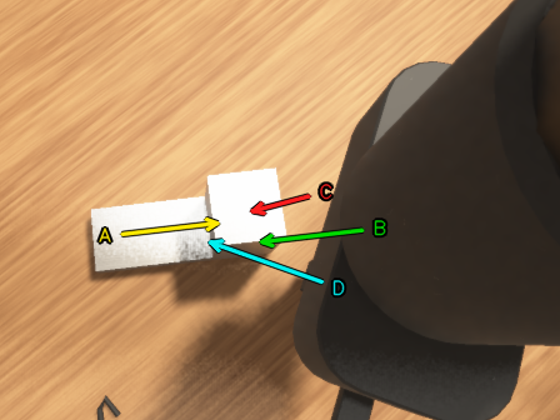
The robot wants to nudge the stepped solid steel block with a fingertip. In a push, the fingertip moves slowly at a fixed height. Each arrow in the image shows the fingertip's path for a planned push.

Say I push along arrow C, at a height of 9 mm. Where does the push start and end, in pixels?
From (308, 196) to (253, 211)

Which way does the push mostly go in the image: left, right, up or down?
left

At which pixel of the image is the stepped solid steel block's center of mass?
(215, 222)

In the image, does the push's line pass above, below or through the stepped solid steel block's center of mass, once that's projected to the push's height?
Through it

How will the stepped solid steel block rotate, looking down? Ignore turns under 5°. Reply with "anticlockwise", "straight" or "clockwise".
straight
